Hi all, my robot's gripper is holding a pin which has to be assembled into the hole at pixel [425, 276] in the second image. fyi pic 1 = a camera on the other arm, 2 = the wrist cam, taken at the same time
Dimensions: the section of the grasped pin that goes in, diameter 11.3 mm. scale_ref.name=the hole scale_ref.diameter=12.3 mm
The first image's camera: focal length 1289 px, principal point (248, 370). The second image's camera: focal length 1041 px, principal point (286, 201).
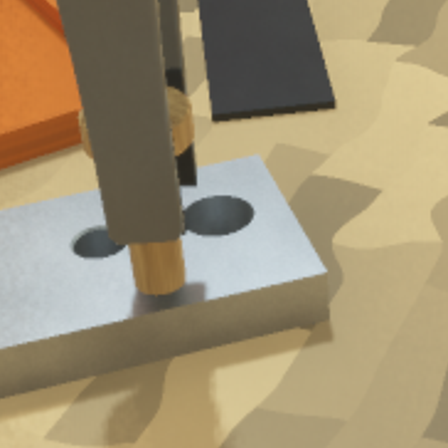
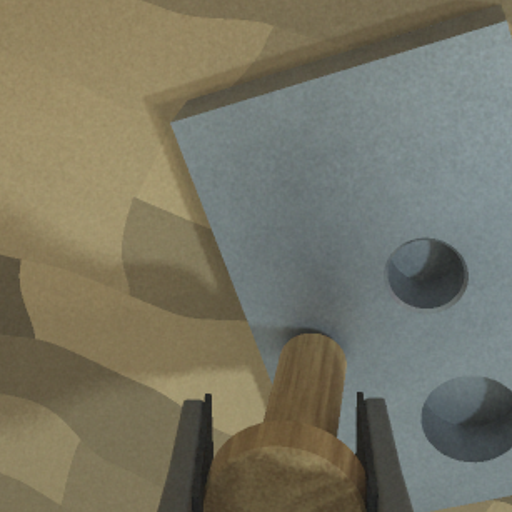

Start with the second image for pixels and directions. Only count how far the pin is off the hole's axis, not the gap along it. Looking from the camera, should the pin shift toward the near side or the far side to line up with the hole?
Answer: Near side

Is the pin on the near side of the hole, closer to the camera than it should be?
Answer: No

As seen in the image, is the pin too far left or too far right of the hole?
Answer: Too far left

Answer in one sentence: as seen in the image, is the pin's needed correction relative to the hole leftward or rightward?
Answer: Its needed correction is rightward.
